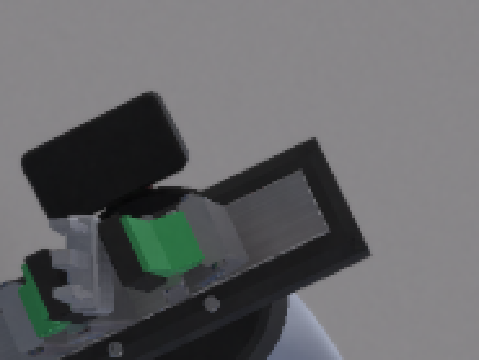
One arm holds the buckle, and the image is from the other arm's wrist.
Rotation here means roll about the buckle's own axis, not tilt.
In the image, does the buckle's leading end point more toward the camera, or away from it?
toward
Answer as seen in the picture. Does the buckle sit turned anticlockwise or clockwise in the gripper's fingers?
clockwise
